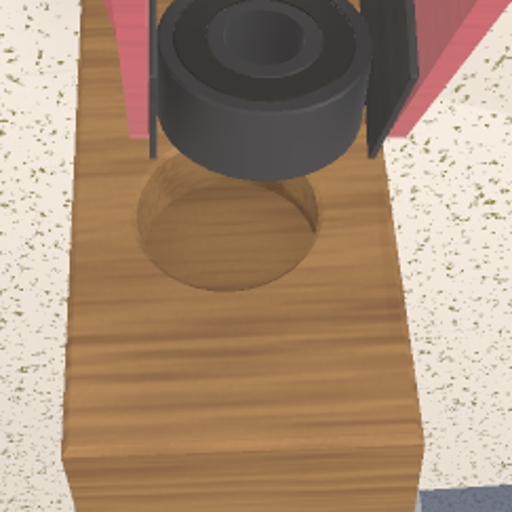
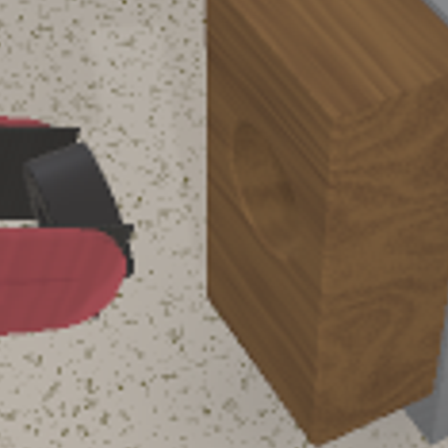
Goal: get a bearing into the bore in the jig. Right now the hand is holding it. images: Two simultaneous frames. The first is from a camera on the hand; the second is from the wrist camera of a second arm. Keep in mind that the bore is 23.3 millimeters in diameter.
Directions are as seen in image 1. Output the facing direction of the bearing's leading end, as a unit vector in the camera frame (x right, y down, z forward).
[0.00, 0.72, 0.69]

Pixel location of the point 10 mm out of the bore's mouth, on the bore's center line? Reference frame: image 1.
(223, 162)

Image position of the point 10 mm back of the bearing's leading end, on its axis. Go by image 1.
(264, 37)

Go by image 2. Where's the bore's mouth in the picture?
(263, 191)

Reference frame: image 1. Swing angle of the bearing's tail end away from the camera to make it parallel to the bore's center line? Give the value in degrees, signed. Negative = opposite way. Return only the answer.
-5

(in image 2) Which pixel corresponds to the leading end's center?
(106, 208)

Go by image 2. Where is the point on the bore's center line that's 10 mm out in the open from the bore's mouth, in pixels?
(209, 211)

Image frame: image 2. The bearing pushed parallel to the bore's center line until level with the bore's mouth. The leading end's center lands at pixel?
(250, 154)

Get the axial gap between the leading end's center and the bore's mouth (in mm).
26.5

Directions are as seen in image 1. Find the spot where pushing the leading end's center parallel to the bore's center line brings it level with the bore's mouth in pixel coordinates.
(263, 238)

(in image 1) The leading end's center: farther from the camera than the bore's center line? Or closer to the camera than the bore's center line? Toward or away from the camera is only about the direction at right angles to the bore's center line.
Closer

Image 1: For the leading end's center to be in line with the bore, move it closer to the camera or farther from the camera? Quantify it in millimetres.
4.7 mm farther

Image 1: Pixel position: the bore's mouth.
(226, 209)

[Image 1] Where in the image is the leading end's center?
(259, 104)

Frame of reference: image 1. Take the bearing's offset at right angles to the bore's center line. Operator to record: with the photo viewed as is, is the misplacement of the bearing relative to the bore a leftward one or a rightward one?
Rightward

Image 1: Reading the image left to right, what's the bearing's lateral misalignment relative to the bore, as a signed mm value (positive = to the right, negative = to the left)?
+4.4 mm

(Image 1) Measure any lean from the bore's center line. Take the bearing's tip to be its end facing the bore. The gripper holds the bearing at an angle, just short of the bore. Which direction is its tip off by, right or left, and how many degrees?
Left, 4 degrees

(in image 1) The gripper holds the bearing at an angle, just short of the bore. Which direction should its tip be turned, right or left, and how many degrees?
Right, 4 degrees

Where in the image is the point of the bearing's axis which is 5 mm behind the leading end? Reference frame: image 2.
(77, 219)
